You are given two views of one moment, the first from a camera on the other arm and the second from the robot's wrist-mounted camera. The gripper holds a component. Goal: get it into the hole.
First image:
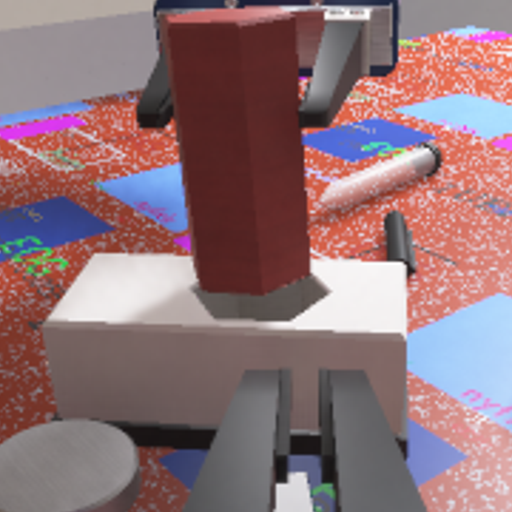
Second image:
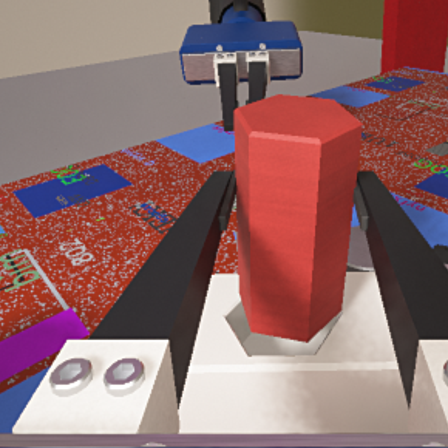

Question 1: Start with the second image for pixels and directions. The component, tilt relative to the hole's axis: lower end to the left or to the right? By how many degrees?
left, 3°
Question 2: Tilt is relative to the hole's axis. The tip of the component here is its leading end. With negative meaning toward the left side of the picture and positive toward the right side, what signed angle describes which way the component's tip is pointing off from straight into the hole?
-3°
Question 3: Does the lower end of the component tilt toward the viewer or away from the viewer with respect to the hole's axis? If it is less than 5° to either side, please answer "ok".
ok
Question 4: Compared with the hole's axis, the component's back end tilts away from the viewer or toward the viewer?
toward
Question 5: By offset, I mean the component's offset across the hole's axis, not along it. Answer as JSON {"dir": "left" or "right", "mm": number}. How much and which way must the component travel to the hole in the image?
{"dir": "left", "mm": 3}
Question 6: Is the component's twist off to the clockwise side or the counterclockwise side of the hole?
clockwise
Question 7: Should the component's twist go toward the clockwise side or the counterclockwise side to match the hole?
counterclockwise
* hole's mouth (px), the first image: (260, 289)
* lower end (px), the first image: (251, 273)
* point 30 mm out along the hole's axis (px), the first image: (256, 204)
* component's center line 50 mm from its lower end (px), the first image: (236, 120)
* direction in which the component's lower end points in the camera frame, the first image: [0.06, 0.89, 0.45]
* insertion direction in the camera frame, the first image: [0.01, 0.86, 0.51]
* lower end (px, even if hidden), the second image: (289, 303)
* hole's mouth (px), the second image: (282, 313)
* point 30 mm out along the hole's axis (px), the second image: (280, 251)
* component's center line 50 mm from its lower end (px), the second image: (293, 195)
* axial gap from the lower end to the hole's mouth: 6 mm
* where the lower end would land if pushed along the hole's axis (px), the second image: (289, 314)
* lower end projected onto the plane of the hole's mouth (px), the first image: (252, 288)
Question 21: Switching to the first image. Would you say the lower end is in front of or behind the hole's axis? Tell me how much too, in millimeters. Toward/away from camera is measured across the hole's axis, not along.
behind, 1 mm
